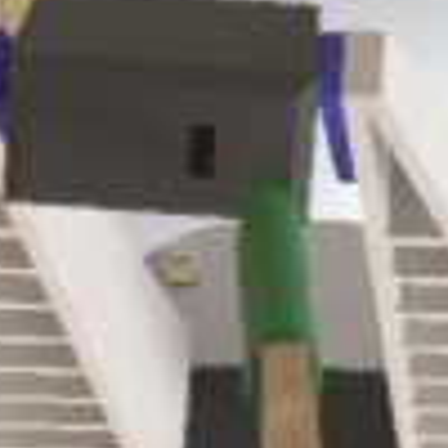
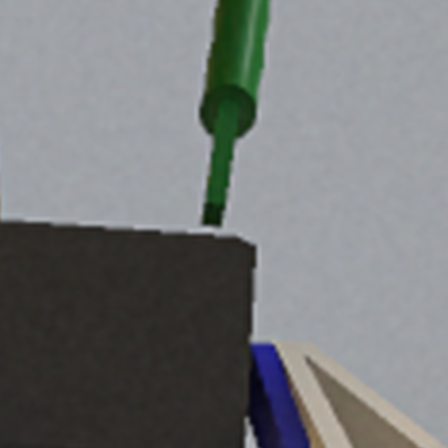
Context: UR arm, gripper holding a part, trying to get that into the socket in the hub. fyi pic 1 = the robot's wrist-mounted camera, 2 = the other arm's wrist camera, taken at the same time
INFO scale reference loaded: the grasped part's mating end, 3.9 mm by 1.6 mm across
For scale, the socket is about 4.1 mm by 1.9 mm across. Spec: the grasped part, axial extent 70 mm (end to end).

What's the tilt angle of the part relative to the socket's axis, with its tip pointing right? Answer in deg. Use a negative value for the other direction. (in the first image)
-4
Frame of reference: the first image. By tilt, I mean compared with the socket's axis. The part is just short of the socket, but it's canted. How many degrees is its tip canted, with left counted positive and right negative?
+4°
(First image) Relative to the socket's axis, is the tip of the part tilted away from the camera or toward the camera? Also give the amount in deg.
0 deg
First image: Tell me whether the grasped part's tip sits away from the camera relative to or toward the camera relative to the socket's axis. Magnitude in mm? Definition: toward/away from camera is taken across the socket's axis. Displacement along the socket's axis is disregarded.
1.4 mm away
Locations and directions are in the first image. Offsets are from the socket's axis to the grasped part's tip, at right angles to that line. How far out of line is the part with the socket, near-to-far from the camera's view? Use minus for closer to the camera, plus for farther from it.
+1.4 mm
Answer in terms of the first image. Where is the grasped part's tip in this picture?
(264, 192)
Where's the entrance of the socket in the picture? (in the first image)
(201, 151)
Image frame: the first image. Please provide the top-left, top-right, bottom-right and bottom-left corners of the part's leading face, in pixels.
(253, 167), (276, 166), (276, 217), (253, 218)
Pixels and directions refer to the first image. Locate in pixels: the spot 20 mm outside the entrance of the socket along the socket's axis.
(184, 264)
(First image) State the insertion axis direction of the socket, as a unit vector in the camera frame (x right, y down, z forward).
[-0.02, -0.25, 0.97]
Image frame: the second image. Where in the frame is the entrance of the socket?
(147, 255)
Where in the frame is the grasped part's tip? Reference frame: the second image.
(213, 215)
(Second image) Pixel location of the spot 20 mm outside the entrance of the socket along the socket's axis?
(167, 42)
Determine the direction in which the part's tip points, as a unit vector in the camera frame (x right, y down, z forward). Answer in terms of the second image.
[-0.18, 0.84, -0.51]
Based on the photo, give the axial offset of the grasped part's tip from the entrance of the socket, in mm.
3.1
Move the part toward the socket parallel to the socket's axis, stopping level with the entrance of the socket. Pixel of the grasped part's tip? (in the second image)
(210, 250)
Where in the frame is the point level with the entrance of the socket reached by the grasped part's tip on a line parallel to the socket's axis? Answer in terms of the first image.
(266, 176)
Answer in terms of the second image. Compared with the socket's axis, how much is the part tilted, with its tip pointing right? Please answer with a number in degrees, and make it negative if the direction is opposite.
-4
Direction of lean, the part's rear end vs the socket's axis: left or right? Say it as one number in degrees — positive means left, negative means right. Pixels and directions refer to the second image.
-4
